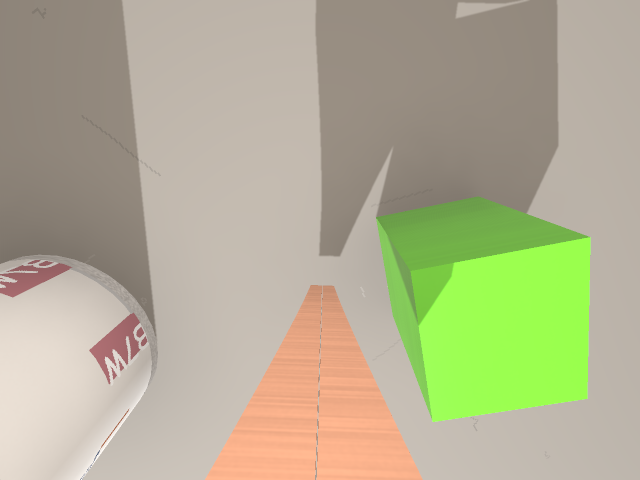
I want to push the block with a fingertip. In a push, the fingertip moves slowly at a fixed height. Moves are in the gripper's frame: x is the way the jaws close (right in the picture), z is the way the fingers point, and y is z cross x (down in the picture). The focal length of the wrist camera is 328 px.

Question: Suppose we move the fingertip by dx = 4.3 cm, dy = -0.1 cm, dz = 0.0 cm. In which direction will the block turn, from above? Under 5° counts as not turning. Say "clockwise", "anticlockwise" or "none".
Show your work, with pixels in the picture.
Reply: The push goes from (321, 299) to (455, 300).
In the picture, it goes mostly right.
The center of mass is at (459, 289). Projected to the push's height, it's at (447, 275).
The push's line passes below the center of mass.
Pushing right, below the center of mass, turns it counterclockwise.
Answer: anticlockwise

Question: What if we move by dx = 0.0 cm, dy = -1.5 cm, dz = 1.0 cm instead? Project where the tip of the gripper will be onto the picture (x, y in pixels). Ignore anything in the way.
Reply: (323, 245)
